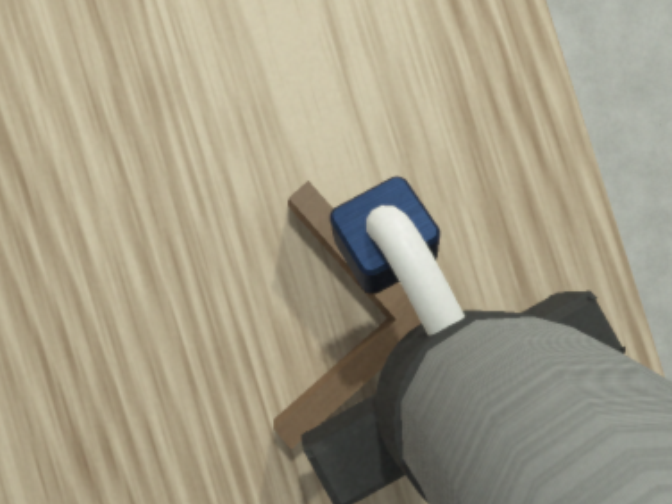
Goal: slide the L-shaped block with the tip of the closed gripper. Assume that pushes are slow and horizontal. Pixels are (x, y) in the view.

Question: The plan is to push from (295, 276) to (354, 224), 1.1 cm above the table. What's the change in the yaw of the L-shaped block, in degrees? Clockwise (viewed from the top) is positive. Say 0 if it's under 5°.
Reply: 21
